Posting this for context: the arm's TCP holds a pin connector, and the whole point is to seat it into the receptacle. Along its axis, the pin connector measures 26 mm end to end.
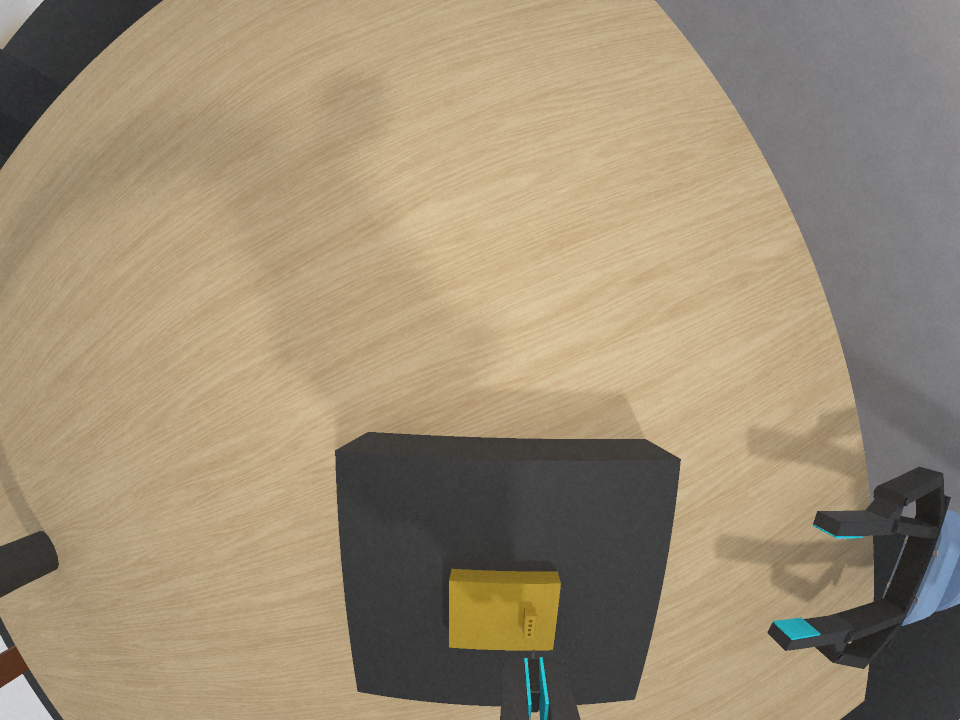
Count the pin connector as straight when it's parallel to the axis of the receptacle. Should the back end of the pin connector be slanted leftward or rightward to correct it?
It should be slanted rightward.
